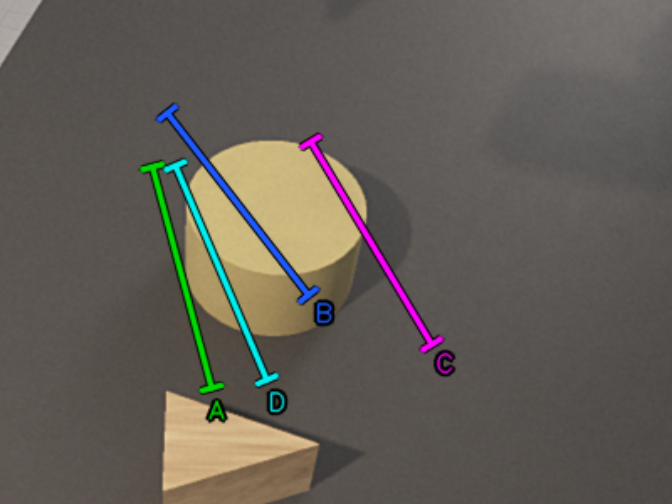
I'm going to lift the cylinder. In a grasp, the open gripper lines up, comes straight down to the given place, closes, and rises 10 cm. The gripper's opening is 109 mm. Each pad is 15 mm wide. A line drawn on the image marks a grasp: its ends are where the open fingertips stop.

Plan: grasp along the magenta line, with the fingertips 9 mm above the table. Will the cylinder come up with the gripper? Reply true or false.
false
